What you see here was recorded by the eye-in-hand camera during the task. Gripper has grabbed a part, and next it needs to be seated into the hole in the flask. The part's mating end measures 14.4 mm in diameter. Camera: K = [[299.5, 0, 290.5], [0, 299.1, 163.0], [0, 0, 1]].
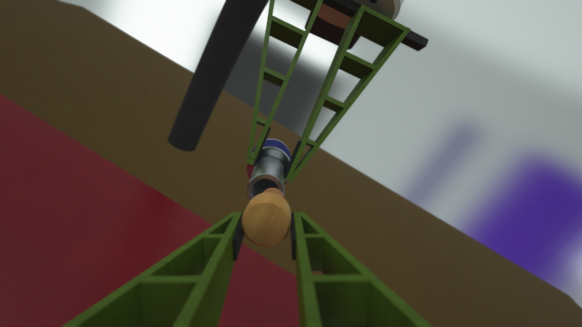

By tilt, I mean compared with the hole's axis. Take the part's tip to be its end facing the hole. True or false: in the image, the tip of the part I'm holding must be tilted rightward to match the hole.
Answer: False
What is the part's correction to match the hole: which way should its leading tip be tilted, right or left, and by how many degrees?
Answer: Left, 2.8 degrees
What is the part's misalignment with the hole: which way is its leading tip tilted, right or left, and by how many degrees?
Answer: Right, 2.8 degrees
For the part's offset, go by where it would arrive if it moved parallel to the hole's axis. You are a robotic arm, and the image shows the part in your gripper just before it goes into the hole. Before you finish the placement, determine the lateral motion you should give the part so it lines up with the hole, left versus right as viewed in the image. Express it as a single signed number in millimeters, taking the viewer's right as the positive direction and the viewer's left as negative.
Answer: -4.3 mm
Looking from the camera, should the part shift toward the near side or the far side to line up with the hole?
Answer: Near side
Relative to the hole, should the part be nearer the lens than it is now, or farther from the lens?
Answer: Nearer
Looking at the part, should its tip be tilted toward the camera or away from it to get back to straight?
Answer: toward
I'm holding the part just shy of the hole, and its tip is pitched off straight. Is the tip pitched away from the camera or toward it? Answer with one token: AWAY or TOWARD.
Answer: AWAY
